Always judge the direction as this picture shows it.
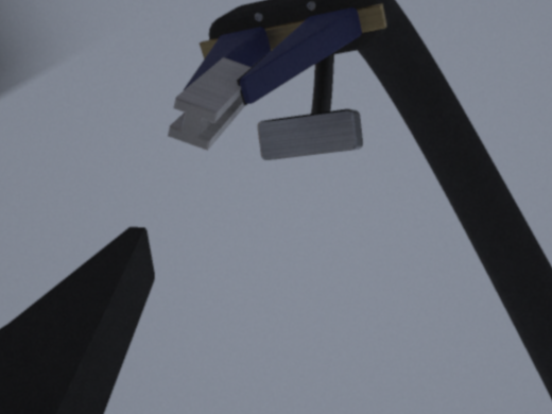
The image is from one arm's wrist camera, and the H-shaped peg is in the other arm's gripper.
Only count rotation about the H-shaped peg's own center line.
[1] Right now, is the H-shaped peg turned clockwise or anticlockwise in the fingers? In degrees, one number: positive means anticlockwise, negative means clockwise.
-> -31
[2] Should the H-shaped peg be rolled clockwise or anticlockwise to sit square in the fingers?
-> anticlockwise
